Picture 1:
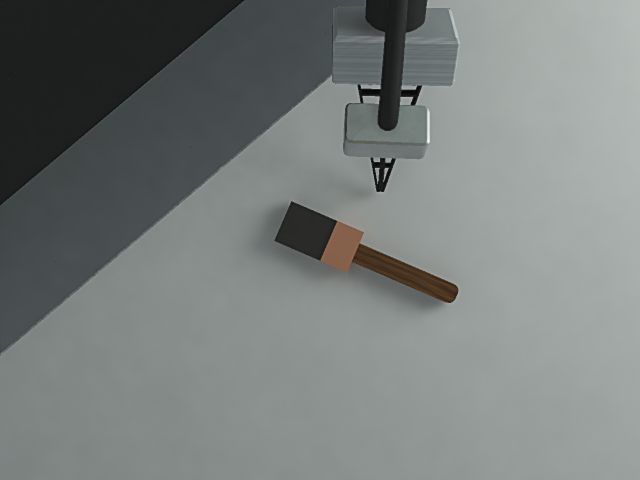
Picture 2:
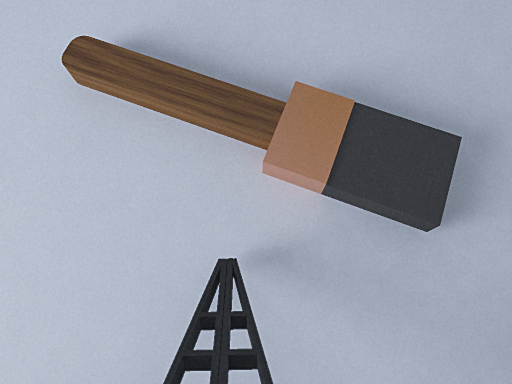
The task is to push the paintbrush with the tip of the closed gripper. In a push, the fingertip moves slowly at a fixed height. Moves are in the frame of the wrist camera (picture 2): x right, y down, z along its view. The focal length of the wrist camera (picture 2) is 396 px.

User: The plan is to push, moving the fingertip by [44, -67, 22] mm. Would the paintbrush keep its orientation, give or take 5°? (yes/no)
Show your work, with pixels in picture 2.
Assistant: The push goes from [227, 264] to [332, 100].
In picture 2, it goes mostly up.
The center of mass is at [278, 127].
The push's line passes right of the center of mass.
Pushing up, right of the center of mass, turns it counterclockwise.
Answer: no

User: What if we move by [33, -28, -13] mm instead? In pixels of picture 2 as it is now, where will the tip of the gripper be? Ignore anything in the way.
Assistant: [320, 188]
